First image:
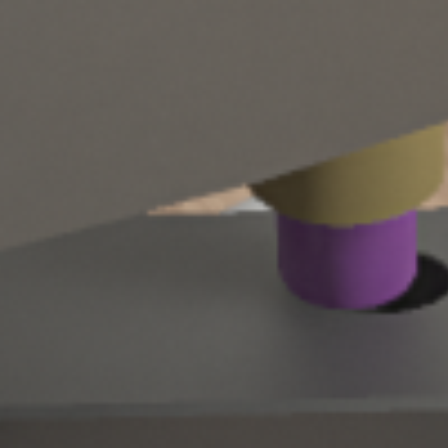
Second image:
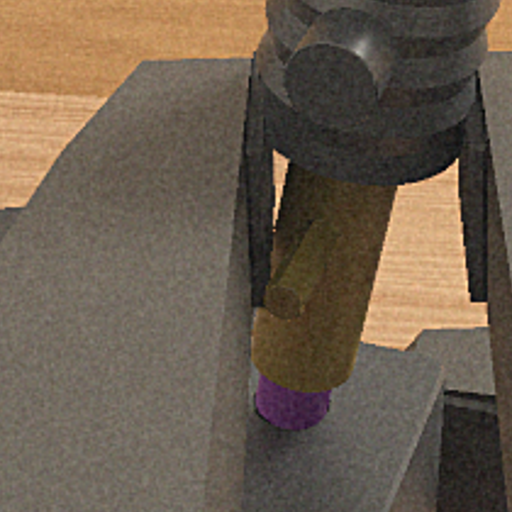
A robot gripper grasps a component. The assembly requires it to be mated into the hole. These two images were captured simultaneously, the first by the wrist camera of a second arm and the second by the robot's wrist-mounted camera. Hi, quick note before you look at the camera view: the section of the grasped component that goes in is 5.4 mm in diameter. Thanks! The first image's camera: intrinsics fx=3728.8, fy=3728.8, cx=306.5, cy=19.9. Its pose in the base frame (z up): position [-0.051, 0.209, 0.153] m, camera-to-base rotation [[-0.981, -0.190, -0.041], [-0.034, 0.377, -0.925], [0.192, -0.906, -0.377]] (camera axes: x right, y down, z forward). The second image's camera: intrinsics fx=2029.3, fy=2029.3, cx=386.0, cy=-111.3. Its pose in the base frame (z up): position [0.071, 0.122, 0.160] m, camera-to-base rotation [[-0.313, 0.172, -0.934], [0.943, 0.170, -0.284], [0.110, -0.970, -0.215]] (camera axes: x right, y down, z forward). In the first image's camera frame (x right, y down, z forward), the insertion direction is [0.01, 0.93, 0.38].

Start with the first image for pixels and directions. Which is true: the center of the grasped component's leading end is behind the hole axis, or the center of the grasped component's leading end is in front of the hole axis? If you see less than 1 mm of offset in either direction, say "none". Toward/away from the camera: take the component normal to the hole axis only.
none
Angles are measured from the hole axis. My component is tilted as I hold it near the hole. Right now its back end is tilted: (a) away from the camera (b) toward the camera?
b
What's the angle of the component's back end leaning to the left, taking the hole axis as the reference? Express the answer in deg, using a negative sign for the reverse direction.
0.8
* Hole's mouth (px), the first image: (378, 279)
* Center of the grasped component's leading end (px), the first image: (347, 270)
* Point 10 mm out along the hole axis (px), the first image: (376, 40)
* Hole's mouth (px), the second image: (290, 400)
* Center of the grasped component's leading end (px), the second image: (290, 405)
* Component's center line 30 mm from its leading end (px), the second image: (367, 66)
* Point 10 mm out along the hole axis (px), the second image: (294, 288)
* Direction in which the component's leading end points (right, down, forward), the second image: [-0.19, 0.87, 0.45]
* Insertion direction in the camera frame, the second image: [-0.04, 0.91, 0.40]
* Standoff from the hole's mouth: 1 mm
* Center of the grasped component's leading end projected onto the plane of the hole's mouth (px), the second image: (290, 411)
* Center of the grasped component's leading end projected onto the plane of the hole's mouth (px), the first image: (348, 284)
